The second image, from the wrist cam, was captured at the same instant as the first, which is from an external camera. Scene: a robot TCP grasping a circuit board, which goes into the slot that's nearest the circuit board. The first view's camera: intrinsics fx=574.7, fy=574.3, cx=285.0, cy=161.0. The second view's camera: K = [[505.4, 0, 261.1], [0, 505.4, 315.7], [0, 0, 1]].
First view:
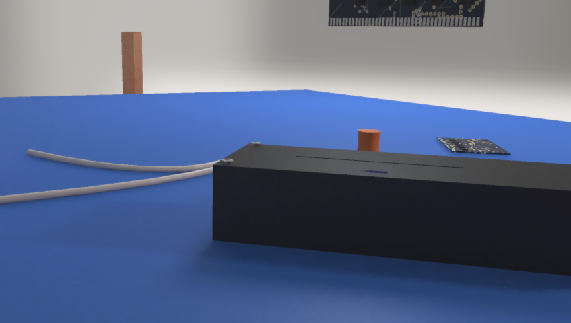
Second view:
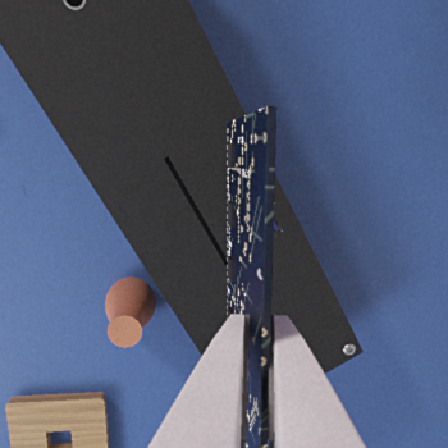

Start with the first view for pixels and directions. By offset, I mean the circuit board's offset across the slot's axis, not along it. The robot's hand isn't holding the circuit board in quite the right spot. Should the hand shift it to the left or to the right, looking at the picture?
It should shift it to the left.
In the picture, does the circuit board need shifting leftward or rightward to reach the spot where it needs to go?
It needs shifting leftward.
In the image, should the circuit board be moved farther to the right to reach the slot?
No
